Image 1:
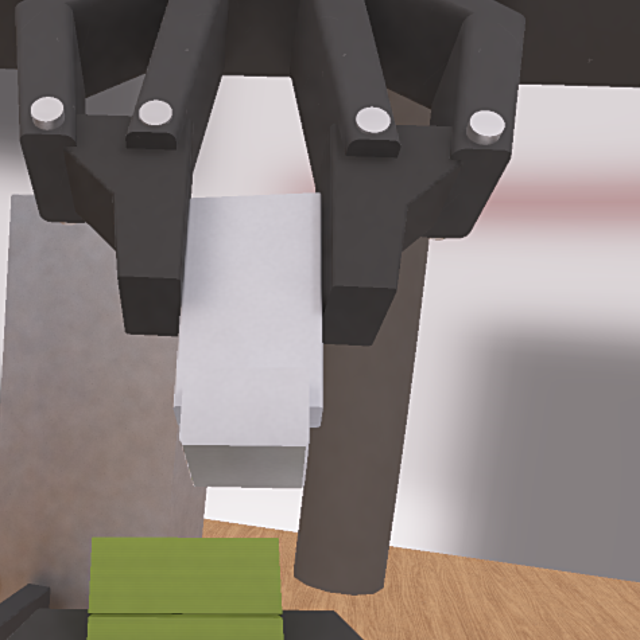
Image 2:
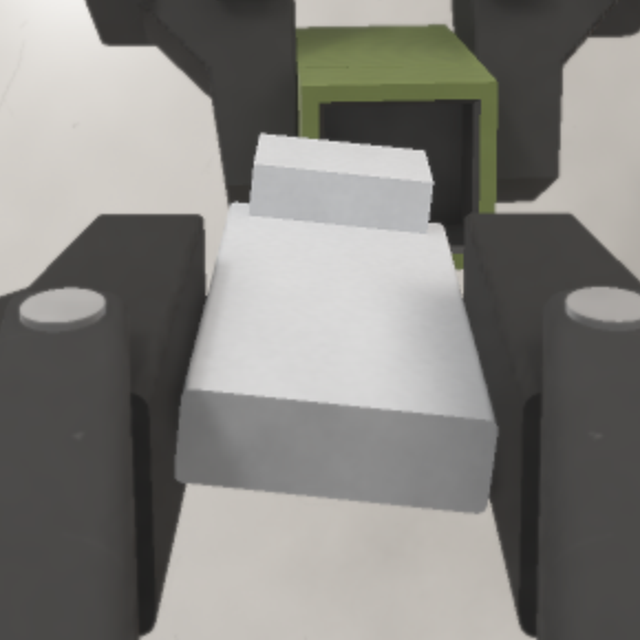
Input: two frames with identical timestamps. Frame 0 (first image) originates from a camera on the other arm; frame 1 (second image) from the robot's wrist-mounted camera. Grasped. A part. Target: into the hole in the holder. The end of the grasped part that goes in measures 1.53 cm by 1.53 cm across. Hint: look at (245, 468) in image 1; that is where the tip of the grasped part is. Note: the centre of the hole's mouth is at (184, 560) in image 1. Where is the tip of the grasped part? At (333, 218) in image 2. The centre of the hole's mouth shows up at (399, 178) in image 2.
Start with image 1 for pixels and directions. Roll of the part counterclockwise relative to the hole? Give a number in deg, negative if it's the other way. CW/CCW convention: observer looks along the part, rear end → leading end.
-6

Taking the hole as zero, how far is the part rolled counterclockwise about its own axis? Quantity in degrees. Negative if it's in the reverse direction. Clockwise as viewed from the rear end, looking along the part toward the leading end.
-6

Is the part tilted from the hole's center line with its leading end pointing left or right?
left

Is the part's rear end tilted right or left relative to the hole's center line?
right

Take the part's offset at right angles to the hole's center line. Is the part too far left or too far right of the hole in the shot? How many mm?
Right, 7.7 mm

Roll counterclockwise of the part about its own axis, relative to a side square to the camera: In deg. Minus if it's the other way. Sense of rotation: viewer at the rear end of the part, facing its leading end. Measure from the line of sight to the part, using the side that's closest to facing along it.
-3

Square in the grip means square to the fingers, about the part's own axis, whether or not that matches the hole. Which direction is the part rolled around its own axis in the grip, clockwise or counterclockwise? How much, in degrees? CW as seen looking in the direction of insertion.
6° clockwise
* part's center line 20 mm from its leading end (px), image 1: (250, 332)
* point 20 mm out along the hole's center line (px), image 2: (427, 248)
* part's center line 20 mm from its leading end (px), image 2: (334, 306)
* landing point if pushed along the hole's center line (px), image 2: (326, 179)
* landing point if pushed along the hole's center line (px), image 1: (248, 560)
